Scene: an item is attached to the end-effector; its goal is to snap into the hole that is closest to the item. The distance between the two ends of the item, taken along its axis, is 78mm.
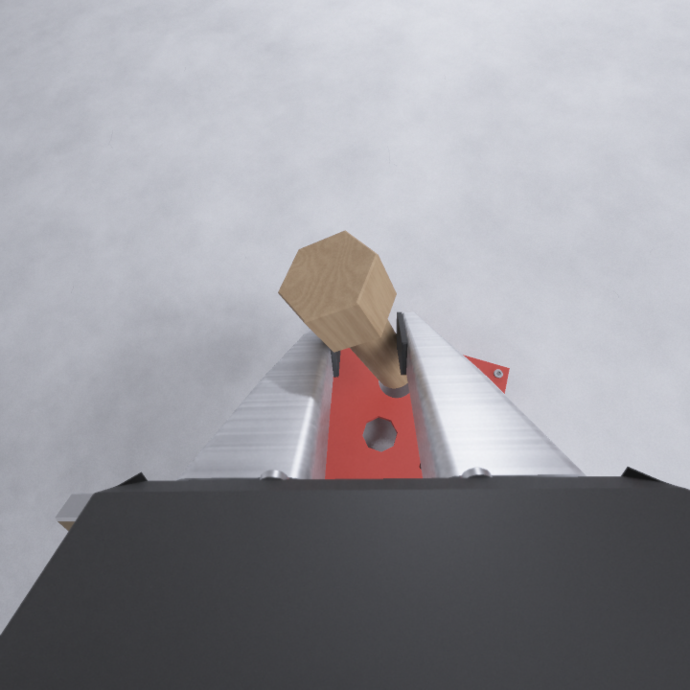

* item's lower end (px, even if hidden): (396,371)
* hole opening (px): (396,380)
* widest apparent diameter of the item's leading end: 29 px
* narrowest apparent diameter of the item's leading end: 26 px
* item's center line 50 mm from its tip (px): (359,320)
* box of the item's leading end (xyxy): [382, 358, 410, 385]
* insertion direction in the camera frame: [0.07, 0.37, 0.93]
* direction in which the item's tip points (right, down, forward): [0.38, 0.42, 0.83]
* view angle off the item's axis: 26 deg
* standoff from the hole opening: 29.1 mm
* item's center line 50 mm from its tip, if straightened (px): (406,327)
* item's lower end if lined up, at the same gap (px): (400,364)
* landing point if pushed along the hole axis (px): (392,387)
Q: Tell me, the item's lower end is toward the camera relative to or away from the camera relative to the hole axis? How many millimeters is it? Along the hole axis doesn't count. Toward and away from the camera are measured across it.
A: toward, 4.1 mm
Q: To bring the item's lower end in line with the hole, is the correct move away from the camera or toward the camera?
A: away
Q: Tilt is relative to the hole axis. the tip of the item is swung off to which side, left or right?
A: right
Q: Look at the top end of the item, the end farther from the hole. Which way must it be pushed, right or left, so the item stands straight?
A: Right
